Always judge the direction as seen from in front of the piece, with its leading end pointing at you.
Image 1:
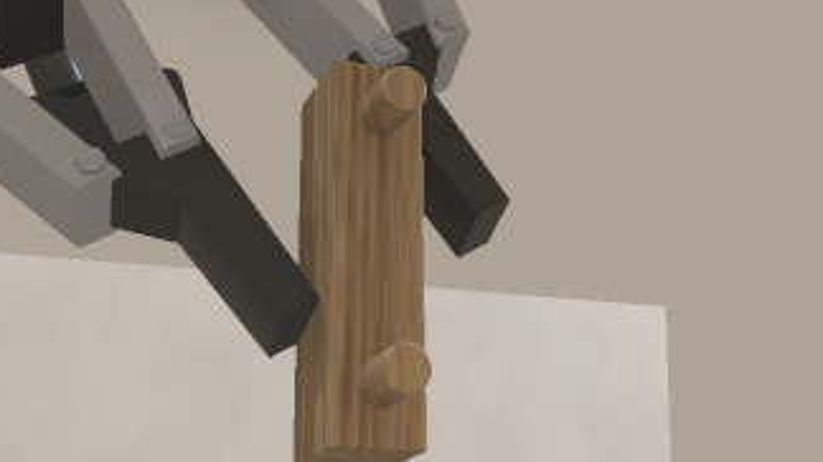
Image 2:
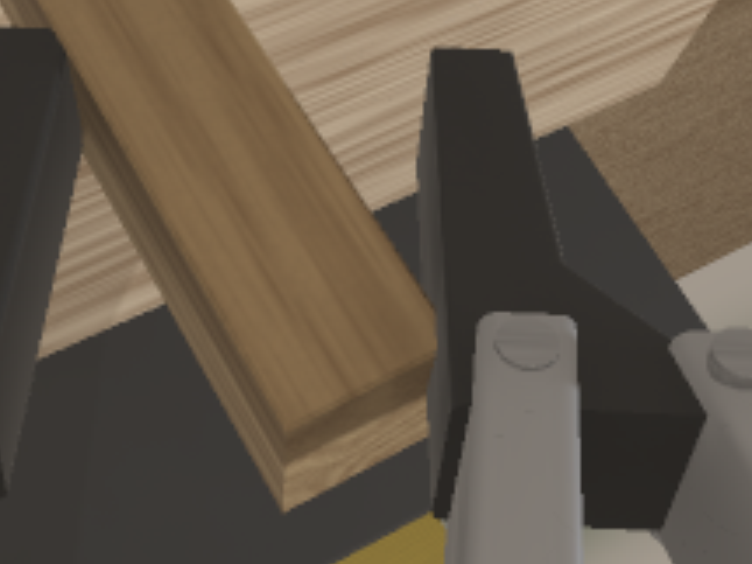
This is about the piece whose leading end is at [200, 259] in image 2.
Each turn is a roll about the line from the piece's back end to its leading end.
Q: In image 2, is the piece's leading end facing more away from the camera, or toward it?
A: Away

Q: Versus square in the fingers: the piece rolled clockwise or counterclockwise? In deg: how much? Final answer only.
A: Clockwise, 31 deg
